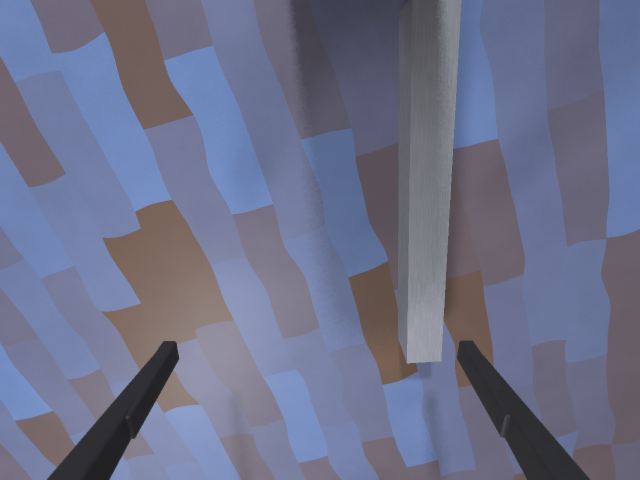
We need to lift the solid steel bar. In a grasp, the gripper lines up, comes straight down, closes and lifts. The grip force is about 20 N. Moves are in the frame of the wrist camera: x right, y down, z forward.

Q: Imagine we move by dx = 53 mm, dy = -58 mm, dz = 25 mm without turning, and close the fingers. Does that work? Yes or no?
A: Yes

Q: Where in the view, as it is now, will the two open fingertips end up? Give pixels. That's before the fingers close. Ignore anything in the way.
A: (315, 205) and (551, 205)

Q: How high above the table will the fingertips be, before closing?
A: 15 mm

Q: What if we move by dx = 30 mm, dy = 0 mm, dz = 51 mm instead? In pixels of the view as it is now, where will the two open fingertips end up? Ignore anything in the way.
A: (273, 320) and (476, 319)

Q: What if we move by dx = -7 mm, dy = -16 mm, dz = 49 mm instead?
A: (202, 291) and (407, 290)

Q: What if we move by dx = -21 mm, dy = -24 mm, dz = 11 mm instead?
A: (138, 284) and (396, 284)

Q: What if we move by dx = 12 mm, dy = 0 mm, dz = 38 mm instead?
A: (233, 325) and (451, 325)

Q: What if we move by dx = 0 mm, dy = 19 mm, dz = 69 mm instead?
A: (226, 345) and (411, 345)

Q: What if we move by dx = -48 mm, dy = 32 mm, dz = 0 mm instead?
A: (54, 432) and (333, 431)
